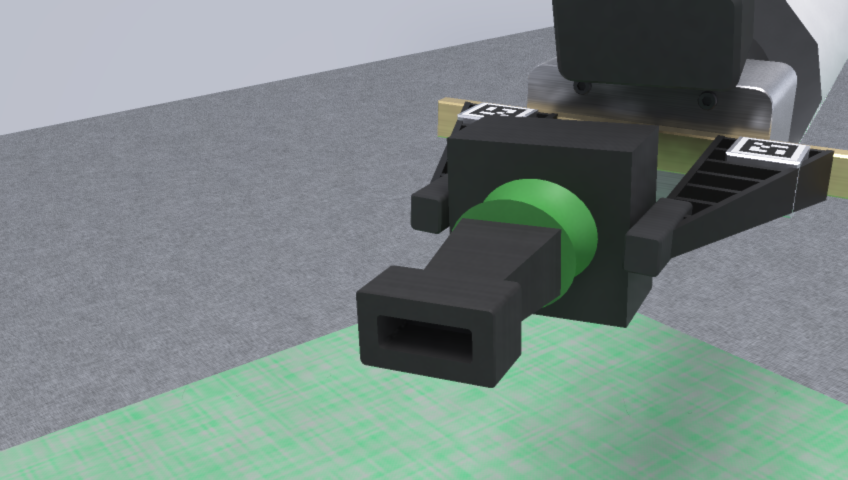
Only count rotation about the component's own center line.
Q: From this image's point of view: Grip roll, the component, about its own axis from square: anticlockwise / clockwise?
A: anticlockwise
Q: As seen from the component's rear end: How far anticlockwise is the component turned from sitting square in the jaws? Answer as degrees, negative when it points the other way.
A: -3
